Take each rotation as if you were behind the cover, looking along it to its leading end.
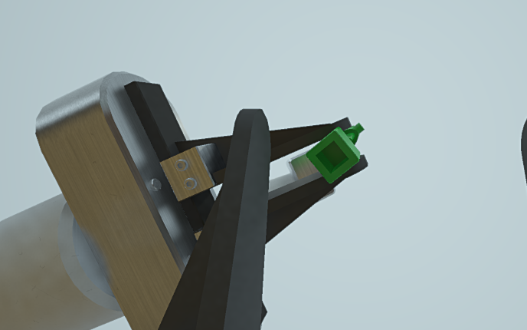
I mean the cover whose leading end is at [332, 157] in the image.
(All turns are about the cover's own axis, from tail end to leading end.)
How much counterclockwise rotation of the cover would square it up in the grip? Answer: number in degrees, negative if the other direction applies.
16
